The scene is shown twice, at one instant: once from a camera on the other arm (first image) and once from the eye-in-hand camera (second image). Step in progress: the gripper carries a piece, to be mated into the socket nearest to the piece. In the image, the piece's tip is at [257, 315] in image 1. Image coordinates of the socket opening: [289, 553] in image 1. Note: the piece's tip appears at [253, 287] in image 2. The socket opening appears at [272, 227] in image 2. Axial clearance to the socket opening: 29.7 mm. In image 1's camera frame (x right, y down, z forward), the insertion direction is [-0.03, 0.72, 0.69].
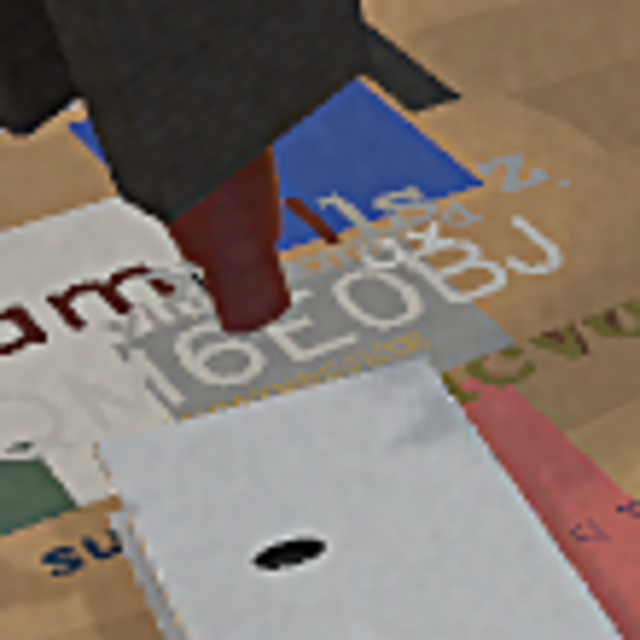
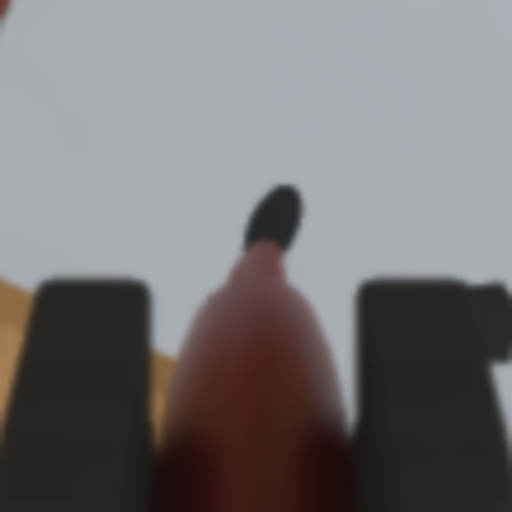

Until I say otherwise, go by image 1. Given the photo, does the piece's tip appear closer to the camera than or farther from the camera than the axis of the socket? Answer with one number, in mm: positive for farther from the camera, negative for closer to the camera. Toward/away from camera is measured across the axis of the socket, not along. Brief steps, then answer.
Tip at [257, 315], socket at [289, 553]
Gap along the axis ≈ 29.7 mm
Pushed straight in, it lands at [289, 553]
Its miss has a component of 0.0 px farther from the camera
Scale that way ≈ 6.24 px/mm
Offset = 0.0 / 6.24 = 0.0 mm
Final answer: 0.0
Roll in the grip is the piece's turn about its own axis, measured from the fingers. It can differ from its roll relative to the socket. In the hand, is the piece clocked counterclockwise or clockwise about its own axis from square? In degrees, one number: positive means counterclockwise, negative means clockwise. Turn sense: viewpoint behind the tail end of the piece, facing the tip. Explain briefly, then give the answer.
Across its tip, its midline runs from [222, 331] to [291, 299]
Square in the fingers, that would run from [229, 338] to [284, 293]
So it's rolled about 19° clockwise
Final answer: -19
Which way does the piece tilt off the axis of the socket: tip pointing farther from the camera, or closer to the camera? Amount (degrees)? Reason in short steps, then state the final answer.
Tip at [257, 315]
10 mm back along its center line: [231, 237]
If it were straight, that would be at [244, 223]
The difference has a component of 10.1 px closer to the camera
At about 5.93 px/mm, that's 10.1 / 5.93 = 1.7 mm
Its tail end leans asin(1.7 / 10) = 10° that way, so its tip points farther from the camera
Final answer: Farther, 10 degrees
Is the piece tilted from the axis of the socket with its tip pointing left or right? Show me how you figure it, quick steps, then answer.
Tip at [257, 315]
10 mm back along its center line: [231, 237]
If it were straight, that would be at [244, 223]
The difference has a component of 14.7 px left
At about 11.26 px/mm, that's 14.7 / 11.26 = 1.3 mm
Its tail end leans asin(1.3 / 10) = 7° that way, so its tip points right
Final answer: Right
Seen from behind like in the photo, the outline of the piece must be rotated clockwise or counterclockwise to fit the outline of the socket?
clockwise
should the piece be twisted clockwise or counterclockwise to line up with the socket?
clockwise
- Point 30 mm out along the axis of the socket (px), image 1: [256, 313]
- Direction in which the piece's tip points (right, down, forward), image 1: [0.06, 0.57, 0.82]
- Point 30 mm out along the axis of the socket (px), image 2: [253, 288]
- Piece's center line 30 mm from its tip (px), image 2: [253, 488]
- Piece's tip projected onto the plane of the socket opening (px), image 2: [272, 227]
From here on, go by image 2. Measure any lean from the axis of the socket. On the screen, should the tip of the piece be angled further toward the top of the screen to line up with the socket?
No
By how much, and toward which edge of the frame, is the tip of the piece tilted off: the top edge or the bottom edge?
12° toward the top edge
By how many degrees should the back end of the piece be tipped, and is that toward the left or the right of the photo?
3°, toward the left.
